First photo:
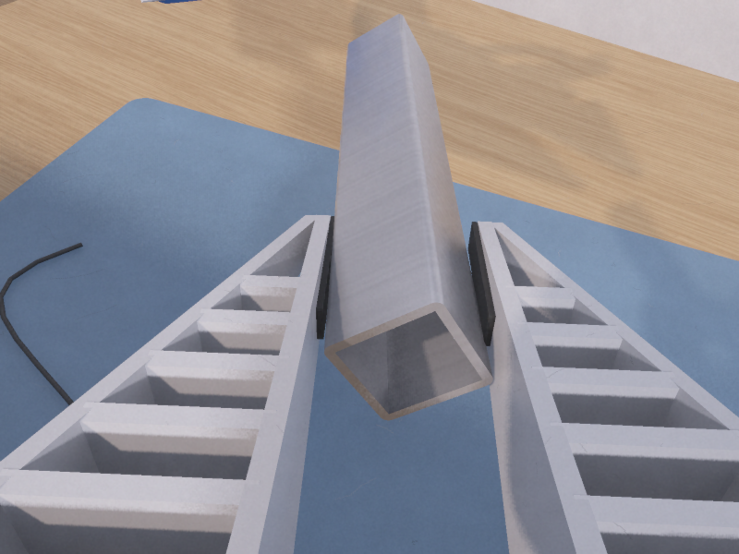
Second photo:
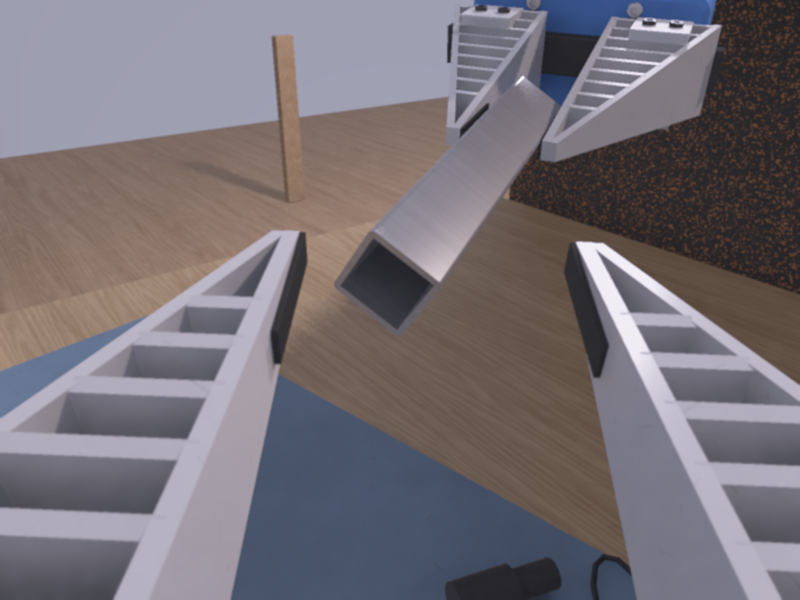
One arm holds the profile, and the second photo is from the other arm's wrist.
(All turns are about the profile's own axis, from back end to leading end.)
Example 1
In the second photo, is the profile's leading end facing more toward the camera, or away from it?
toward

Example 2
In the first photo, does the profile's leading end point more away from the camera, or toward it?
away

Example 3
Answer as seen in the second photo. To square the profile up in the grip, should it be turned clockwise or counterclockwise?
counterclockwise
